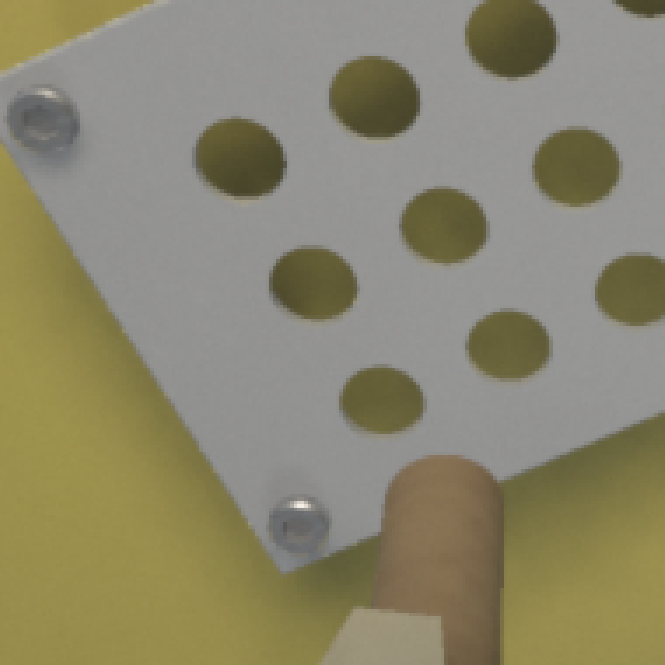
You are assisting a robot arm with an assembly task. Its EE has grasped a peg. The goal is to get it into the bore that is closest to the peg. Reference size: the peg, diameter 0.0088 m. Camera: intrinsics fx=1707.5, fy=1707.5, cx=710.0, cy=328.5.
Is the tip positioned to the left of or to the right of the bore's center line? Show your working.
Tip at (444, 504), bore at (444, 228)
Gap along the axis ≈ 57.3 mm
Pushed straight in, it lands at (477, 232)
Its miss has a component of 33.6 px to the right
Scale that way ≈ 9.66 px/mm
Offset = 33.6 / 9.66 = 3.5 mm
Answer: right
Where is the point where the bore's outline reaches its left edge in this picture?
(400, 222)
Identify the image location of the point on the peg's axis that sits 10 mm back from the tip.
(439, 584)
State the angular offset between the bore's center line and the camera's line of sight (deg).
21
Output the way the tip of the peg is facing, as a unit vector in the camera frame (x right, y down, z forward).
[-0.10, -0.46, 0.88]
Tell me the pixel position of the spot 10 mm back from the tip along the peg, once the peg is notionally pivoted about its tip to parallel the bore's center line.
(435, 577)
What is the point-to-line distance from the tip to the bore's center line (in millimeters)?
3.5
